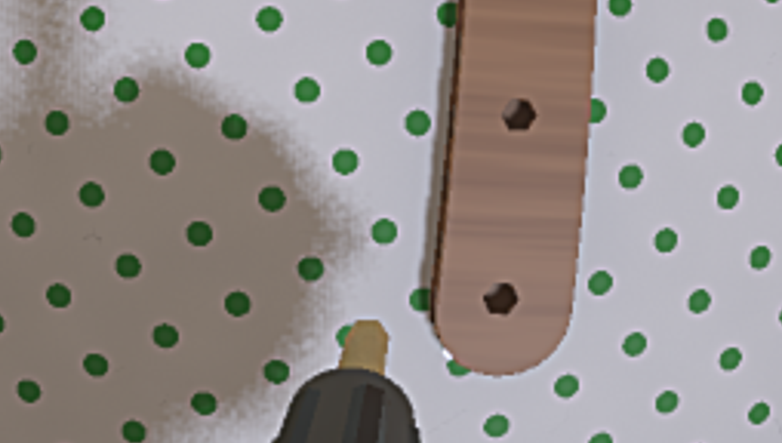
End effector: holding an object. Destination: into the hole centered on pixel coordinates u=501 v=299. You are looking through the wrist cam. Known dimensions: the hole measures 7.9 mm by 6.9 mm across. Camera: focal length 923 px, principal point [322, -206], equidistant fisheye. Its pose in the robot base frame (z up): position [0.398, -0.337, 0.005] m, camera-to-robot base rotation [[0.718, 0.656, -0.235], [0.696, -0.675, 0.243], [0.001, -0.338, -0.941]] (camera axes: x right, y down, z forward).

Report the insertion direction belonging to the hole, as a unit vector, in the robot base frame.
[0.00, 0.00, -1.00]

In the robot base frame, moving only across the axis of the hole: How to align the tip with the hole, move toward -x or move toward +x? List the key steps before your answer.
Move to the right ≈ 29.3 mm, along [0.72, 0.70, 0.00]
Move toward the bottom of the picture ≈ 1.7 mm, along [0.70, -0.72, 0.00]
x: 29.3 × 0.72 + 1.7 × 0.7 = 22.3 mm
Answer: +x

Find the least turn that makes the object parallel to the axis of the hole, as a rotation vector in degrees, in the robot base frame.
[-9, 0, 0]

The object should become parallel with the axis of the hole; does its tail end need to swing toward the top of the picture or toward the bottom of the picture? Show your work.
Tip at [368, 335]
30 mm back along its center line: [354, 405]
If it were straight, that would be at [378, 383]
The difference has a component of 21.9 px toward the bottom of the picture
At about 6.42 px/mm, that's 21.9 / 6.42 = 3.4 mm
Its tail end leans asin(3.4 / 30) = 7° that way, so its tip points toward the top of the picture
Answer: up

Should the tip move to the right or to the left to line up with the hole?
right

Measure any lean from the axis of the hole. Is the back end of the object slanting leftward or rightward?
It slants leftward.

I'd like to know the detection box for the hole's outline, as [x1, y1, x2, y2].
[483, 283, 518, 314]

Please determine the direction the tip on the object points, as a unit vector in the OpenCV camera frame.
[0.11, 0.23, 0.97]

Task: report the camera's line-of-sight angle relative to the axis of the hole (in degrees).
16°

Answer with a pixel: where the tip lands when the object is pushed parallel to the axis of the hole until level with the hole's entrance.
[359, 297]
